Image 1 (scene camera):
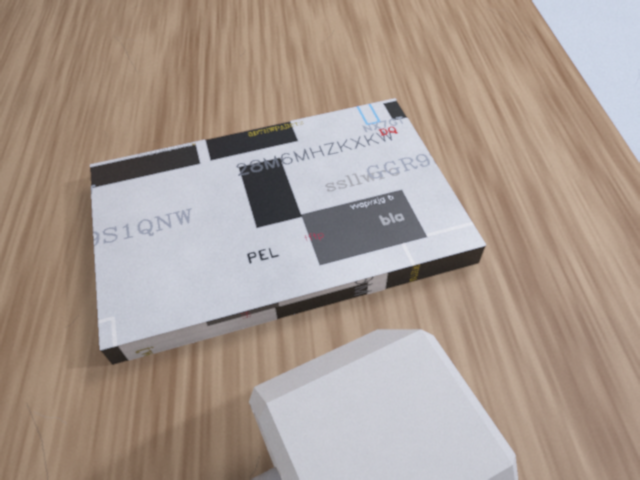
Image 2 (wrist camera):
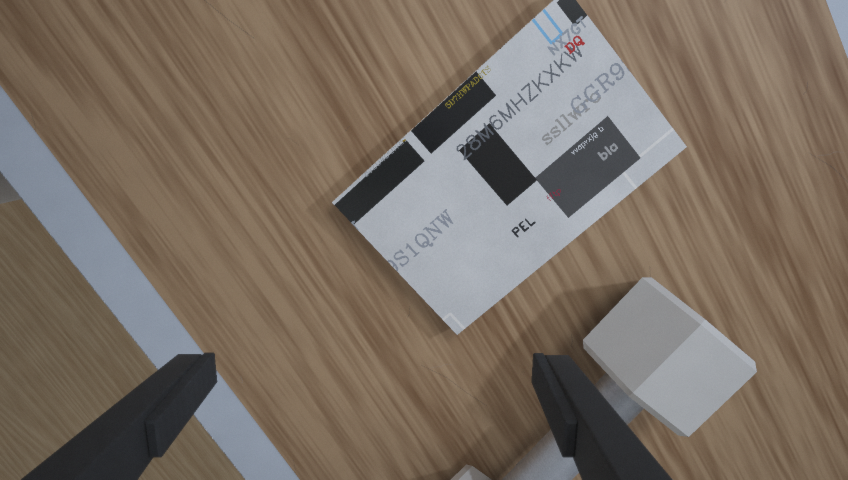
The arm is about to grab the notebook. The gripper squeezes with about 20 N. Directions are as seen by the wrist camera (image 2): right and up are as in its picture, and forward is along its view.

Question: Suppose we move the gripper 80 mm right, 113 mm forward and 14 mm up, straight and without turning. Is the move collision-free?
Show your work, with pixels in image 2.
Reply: Path of the gripper's tip: (374, 367) to (576, 275)
Height above the table: 159 mm to 46 mm
Nothing is in the way.
Answer: Yes

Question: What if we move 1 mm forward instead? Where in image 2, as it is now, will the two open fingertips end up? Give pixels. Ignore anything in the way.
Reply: (218, 365) and (530, 366)

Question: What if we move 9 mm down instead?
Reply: (216, 403) and (531, 403)

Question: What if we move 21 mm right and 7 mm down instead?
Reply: (306, 394) and (620, 394)

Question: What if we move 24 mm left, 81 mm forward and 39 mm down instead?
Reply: (235, 416) and (426, 416)
